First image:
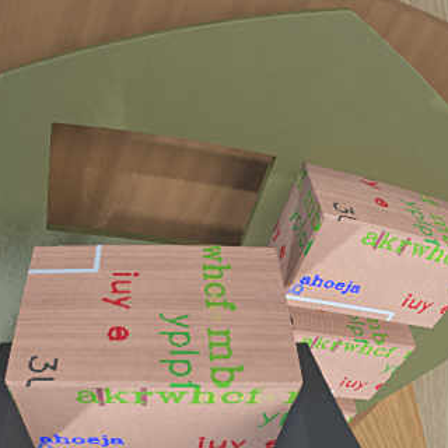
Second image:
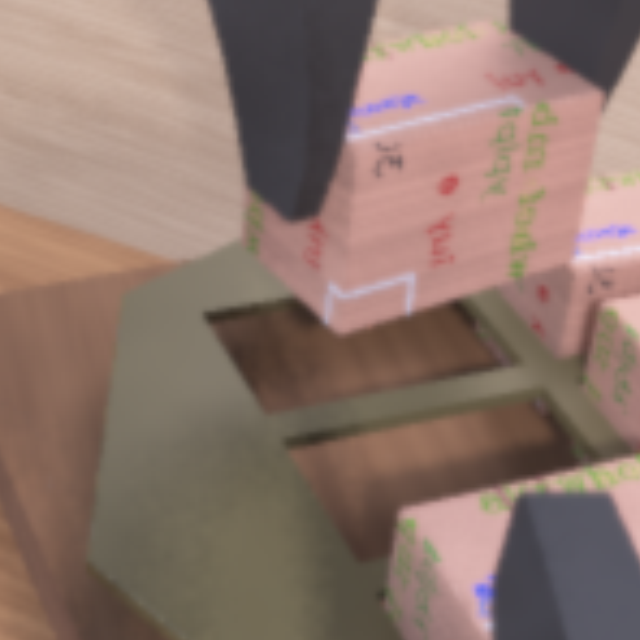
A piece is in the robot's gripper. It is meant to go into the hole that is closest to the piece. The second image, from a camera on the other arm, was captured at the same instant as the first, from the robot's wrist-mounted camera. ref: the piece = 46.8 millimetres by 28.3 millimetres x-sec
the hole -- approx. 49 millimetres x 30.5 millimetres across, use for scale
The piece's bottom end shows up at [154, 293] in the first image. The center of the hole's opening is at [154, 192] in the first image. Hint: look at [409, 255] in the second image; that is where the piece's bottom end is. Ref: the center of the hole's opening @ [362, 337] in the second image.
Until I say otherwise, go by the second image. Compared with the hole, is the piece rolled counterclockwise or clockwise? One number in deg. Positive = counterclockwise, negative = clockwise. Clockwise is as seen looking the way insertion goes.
9.8
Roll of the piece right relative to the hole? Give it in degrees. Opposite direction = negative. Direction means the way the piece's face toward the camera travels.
9.8
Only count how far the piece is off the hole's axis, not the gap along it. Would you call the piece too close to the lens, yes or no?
Yes
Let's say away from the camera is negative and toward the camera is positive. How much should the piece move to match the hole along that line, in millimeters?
-7.5 mm
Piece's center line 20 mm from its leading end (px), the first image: [154, 370]
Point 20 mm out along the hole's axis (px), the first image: [154, 250]
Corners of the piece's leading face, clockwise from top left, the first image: [38, 246], [270, 247], [251, 333], [57, 332]
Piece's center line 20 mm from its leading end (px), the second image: [422, 148]
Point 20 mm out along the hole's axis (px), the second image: [374, 241]
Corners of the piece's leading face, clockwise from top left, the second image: [247, 249], [468, 187], [567, 263], [340, 335]
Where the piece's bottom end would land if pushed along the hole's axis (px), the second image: [394, 367]
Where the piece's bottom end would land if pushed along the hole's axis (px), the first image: [154, 224]
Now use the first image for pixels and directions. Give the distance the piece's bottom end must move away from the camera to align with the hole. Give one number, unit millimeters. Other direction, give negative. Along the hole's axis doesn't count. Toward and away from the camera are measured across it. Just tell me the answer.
-9.7
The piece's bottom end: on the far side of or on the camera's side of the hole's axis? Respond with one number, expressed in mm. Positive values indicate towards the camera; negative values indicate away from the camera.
-9.7
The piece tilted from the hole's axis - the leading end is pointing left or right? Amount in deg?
0.4 deg right
